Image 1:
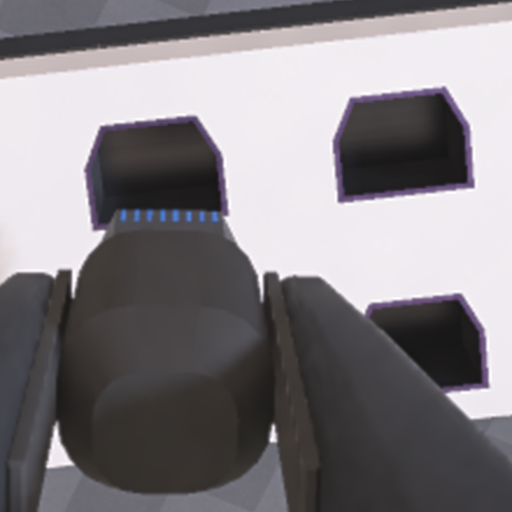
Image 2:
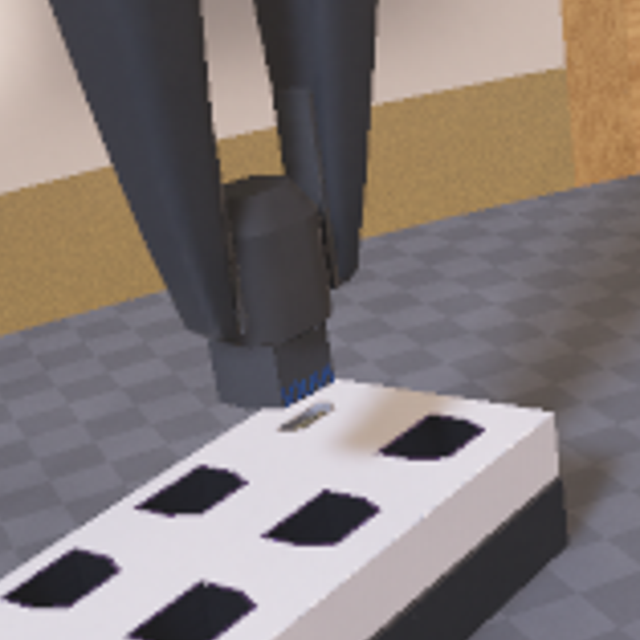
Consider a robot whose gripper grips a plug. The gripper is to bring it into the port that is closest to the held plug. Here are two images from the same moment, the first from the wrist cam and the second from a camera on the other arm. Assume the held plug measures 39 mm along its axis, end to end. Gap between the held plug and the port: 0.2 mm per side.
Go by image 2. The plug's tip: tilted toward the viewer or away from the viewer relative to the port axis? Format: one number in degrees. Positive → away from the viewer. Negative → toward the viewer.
0
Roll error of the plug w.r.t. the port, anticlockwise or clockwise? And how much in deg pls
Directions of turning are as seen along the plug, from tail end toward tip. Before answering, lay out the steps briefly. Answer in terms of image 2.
Across its tip, its midline runs from [245, 409] to [318, 370]
Matched to the port, that would run from [250, 410] to [313, 369]
So it's rolled about 8° clockwise
So: 8° clockwise
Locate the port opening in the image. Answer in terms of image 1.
[154, 172]
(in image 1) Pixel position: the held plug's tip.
[168, 263]
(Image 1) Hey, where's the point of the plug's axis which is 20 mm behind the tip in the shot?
[166, 336]
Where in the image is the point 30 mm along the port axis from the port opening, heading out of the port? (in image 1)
[147, 248]
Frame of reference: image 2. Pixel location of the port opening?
[325, 519]
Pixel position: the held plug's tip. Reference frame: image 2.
[282, 389]
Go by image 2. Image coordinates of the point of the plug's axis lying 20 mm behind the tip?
[265, 288]
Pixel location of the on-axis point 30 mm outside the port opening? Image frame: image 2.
[302, 375]
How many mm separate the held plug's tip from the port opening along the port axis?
27.7 mm
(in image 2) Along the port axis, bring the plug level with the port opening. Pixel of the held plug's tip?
[305, 522]
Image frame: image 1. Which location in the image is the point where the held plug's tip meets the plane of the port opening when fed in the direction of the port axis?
[171, 191]
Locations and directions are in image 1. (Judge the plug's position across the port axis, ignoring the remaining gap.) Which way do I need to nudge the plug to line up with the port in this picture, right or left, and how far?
Left, 2.7 mm
